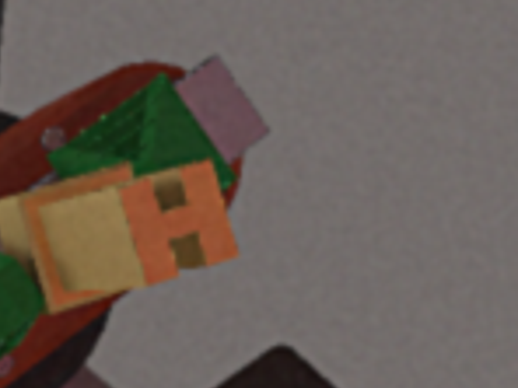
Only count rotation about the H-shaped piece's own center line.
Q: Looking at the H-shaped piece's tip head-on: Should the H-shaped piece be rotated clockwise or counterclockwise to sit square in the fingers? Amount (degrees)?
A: Counterclockwise, 19 degrees

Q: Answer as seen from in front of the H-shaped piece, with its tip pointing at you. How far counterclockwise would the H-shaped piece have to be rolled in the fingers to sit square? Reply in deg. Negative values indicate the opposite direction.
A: 19

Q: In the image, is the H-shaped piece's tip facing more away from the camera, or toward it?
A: Toward
